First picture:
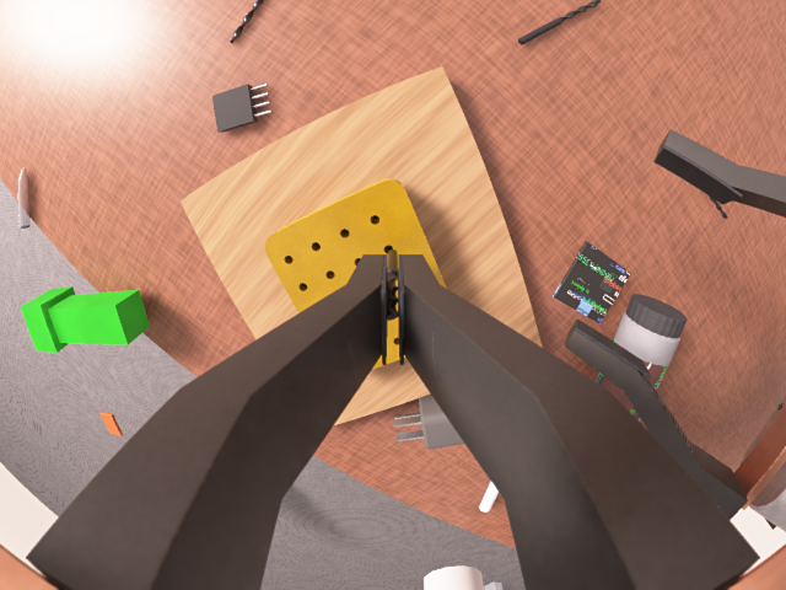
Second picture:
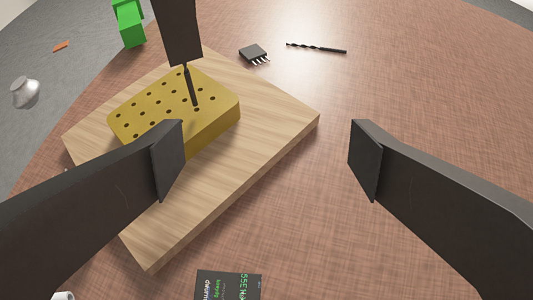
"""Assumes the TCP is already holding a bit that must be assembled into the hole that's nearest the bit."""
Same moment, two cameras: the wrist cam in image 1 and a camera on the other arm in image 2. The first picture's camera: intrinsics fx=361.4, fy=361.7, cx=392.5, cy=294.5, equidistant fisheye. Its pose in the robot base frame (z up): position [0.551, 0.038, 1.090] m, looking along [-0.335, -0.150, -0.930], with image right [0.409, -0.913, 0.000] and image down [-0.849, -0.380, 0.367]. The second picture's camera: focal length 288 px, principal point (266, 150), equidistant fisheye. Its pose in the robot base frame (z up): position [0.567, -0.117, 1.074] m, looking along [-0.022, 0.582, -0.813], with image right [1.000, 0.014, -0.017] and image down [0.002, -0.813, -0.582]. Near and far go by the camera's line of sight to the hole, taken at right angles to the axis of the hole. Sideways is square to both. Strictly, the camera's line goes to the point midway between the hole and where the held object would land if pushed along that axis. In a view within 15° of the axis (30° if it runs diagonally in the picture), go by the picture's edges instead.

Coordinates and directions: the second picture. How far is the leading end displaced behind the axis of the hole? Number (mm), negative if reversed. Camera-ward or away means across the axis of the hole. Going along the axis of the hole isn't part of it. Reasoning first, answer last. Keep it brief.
The second picture: leading end at (195, 105), hole at (196, 109)
The first picture: leading end at (392, 253), hole at (388, 249)
Let g be the gap along the axis, d the offset away from the second picture's camera, and s the offset to the right in the second picture
s ≈ 0.0 mm
In the second picture it looks 3.3 mm out along the axis: 0.72 g + 0.7 d = 3.3
In the first picture it looks 2.0 mm across the axis (right is positive): -1.0 d = 2.0
Solving: g = 6.5 mm, d = -2.0 mm
Answer: -2.0
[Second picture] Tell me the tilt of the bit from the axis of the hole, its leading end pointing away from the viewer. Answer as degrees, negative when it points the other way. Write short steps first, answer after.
If it were straight, the bit would be seen about 47° from end-on
It's seen about 47° from end-on
Its back end leans 47 - 47 = 0°
Answer: 0
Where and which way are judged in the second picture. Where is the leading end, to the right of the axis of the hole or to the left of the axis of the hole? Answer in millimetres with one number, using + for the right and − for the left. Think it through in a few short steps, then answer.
Leading end at (195, 105), hole at (196, 109)
Gap along the axis ≈ 6.6 mm
Pushed straight in, it lands at (197, 111)
Its miss has a component of 0.0 px to the right
Scale that way ≈ 1.39 px/mm
Offset = 0.0 / 1.39 = 0.0 mm
Answer: 0.0
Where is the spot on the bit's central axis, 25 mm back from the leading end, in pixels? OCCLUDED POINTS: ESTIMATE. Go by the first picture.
(392, 270)
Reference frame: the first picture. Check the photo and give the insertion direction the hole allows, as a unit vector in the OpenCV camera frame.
[0.00, -0.37, 0.93]
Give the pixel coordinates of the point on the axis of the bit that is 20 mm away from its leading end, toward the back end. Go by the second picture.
(189, 83)
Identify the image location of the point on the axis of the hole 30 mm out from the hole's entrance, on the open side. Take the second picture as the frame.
(187, 77)
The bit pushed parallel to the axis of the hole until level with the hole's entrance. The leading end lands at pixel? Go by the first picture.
(392, 249)
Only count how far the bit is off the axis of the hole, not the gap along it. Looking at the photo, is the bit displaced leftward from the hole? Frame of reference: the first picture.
No
